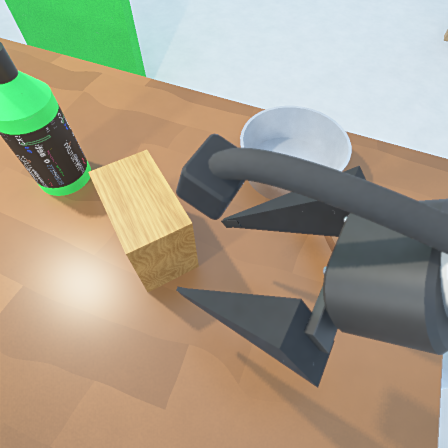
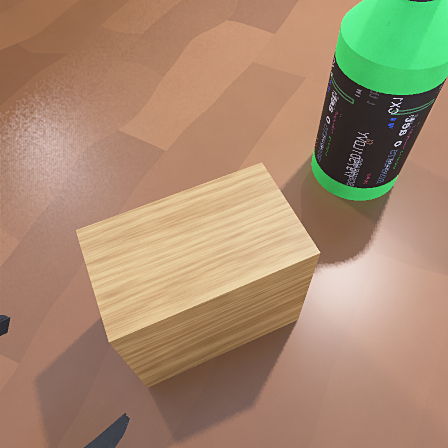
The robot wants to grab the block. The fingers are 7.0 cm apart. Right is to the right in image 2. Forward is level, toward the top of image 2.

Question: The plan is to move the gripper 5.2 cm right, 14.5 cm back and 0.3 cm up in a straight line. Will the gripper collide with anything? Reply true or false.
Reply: false
